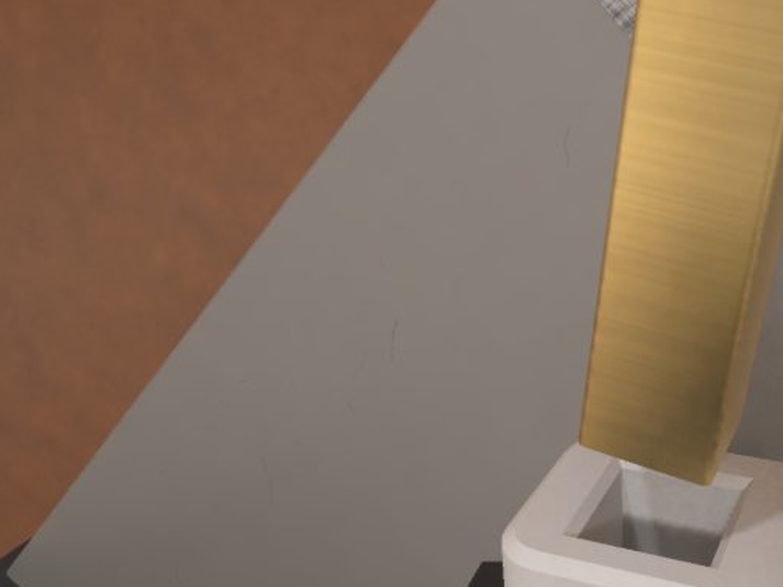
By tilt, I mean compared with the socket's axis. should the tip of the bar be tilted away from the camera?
no
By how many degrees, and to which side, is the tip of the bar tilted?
8.2° to the left
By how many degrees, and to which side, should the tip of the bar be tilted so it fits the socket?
8.2° to the right
